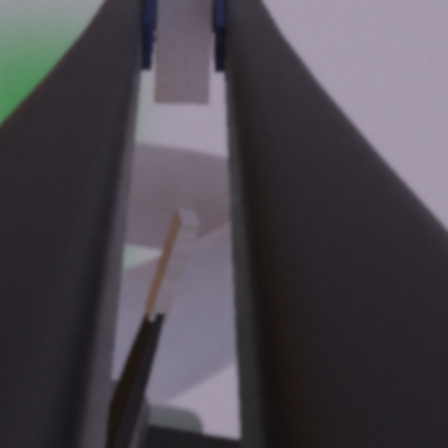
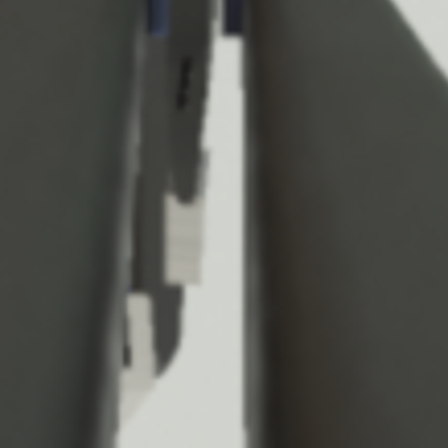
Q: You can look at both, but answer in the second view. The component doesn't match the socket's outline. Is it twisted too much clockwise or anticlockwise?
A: clockwise

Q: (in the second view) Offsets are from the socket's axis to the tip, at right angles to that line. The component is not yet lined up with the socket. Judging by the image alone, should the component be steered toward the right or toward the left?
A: Toward the left

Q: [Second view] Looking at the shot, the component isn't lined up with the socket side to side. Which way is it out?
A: Right

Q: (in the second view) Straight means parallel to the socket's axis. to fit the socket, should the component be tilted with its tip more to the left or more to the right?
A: left

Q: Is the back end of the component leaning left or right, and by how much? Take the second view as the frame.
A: Left, 15°
